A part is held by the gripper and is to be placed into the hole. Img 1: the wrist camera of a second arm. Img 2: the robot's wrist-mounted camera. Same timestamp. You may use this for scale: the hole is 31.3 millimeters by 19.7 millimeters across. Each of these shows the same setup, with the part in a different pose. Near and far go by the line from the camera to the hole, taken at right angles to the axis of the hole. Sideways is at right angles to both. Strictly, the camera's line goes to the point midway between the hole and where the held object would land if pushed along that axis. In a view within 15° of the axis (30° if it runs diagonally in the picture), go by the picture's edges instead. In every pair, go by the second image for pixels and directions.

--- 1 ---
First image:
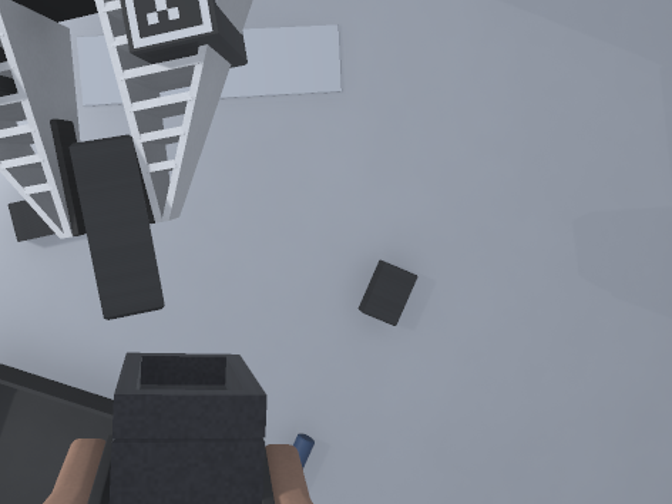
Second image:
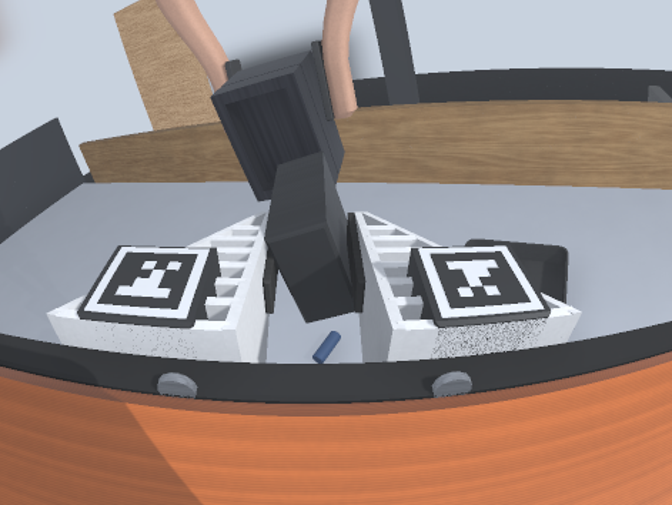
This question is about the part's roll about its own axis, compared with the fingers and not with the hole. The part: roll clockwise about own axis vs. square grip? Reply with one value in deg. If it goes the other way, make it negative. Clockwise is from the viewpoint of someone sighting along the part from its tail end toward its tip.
-19

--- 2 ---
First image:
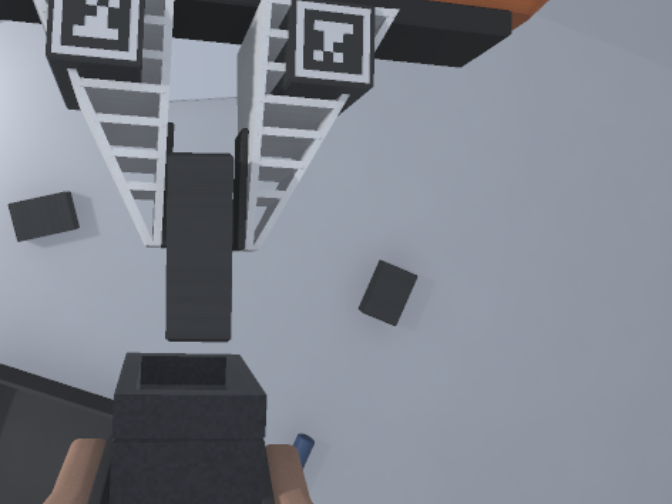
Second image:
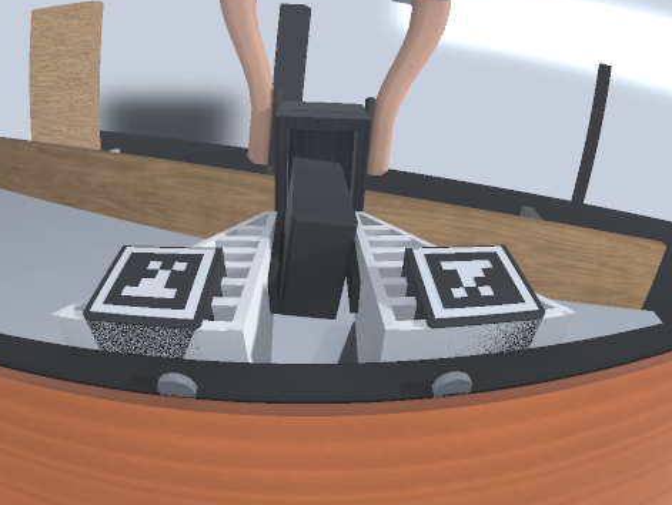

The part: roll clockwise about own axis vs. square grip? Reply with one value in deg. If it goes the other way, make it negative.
9

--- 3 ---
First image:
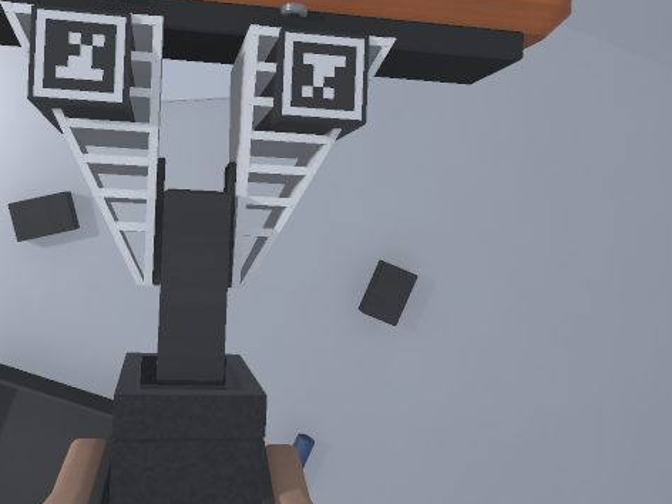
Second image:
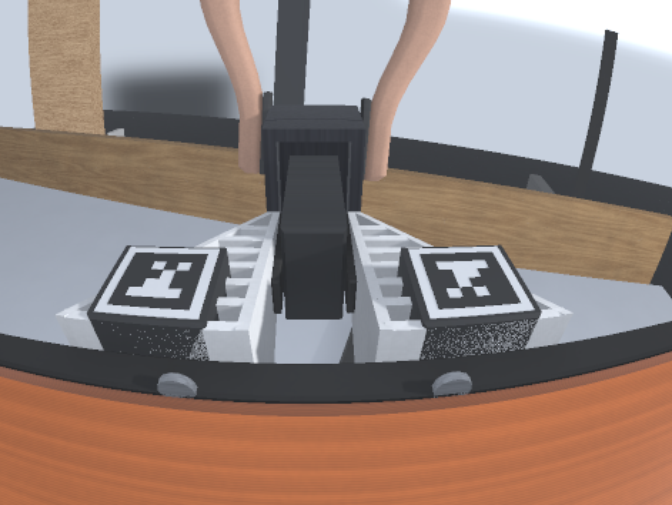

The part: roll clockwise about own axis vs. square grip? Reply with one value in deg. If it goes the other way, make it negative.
0

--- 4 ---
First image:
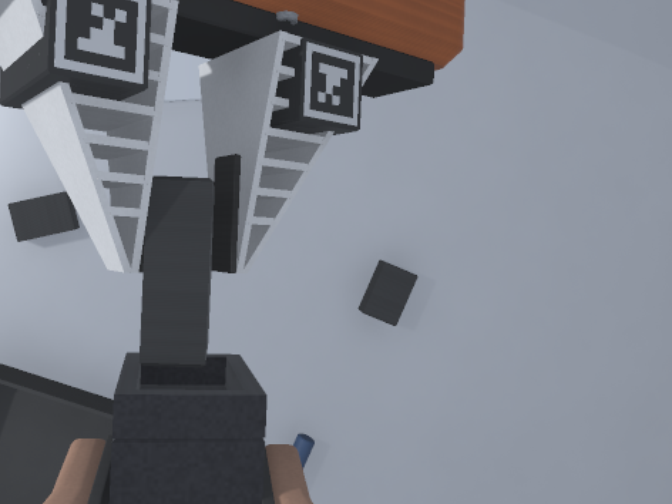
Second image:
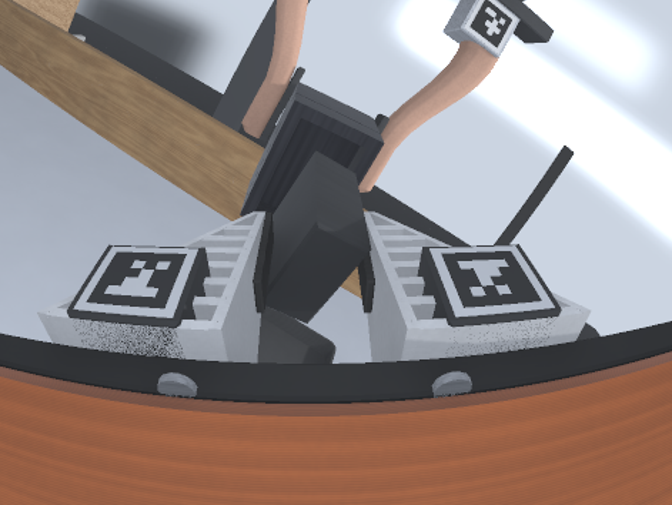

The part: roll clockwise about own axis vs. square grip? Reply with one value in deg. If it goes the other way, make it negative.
32

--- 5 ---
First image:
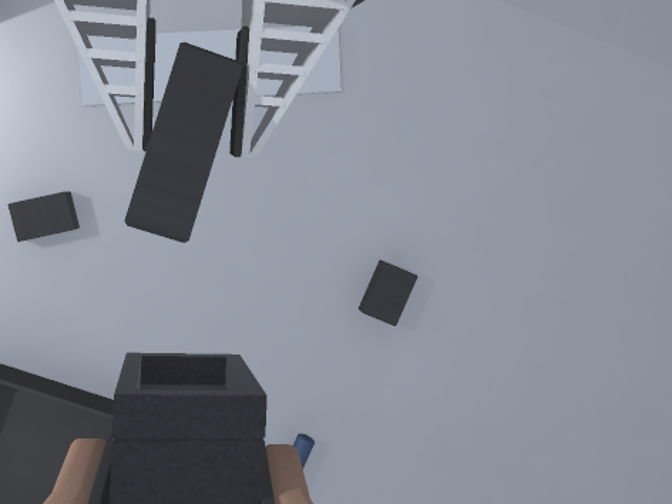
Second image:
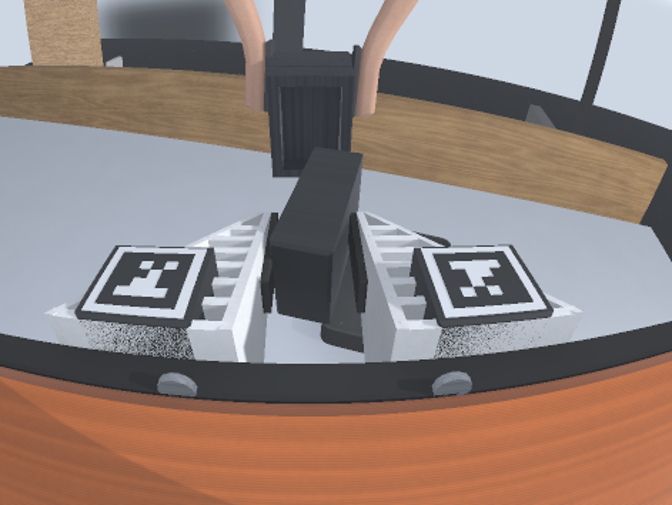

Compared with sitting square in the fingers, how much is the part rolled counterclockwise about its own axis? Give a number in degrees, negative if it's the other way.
0

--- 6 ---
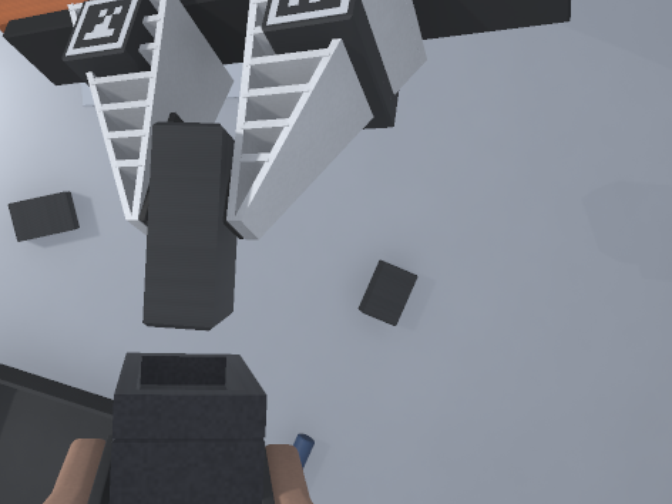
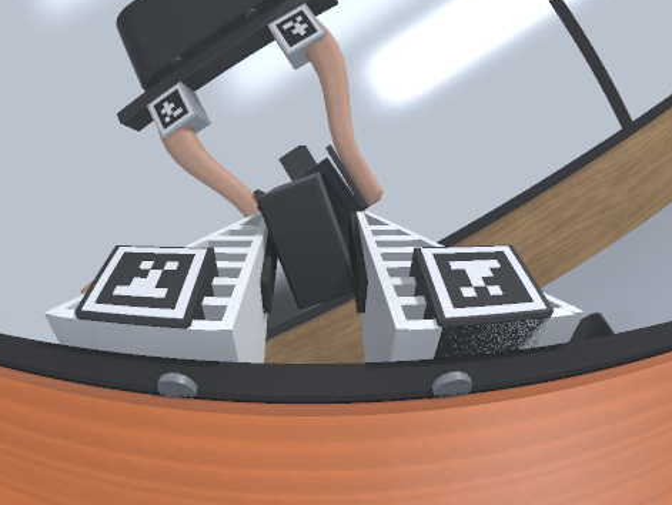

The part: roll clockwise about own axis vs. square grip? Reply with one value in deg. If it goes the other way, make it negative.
-20
